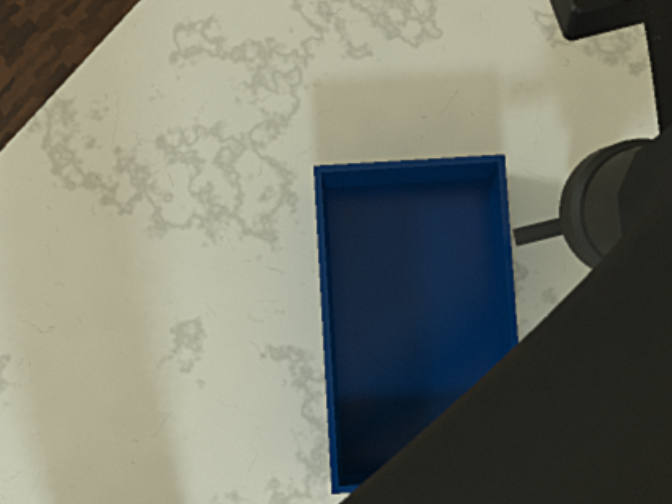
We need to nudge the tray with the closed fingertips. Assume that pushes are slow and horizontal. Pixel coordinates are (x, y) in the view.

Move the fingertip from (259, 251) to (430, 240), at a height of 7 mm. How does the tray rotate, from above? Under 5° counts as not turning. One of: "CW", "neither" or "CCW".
CW
